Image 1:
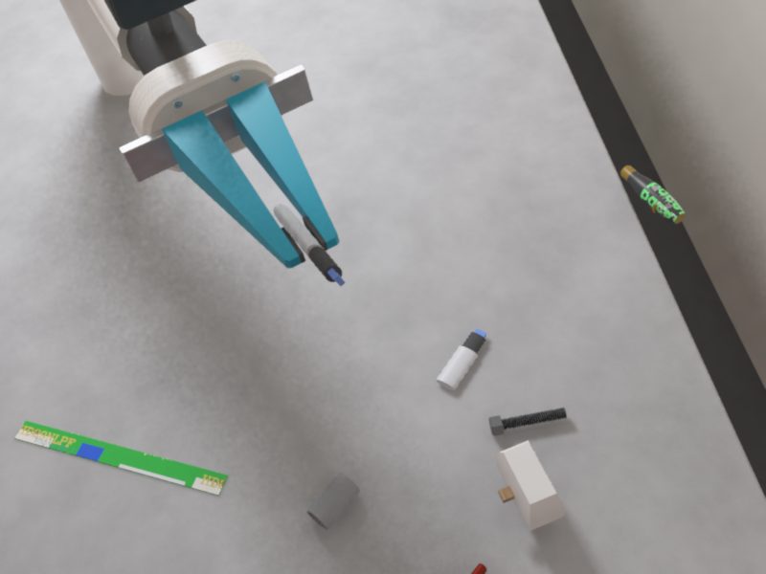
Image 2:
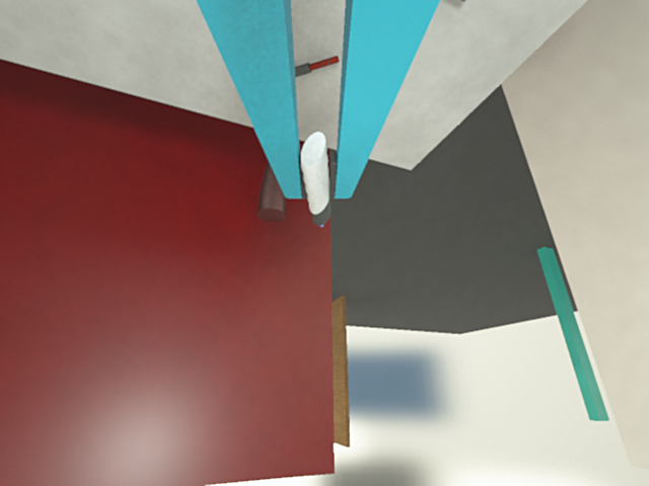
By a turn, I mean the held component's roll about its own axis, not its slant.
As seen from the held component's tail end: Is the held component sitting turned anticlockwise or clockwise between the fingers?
Clockwise
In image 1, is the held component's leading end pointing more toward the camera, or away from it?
Toward
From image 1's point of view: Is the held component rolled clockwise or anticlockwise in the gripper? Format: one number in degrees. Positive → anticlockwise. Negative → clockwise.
17
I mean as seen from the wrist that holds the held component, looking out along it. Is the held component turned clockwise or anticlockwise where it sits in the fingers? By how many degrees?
Clockwise, 17 degrees
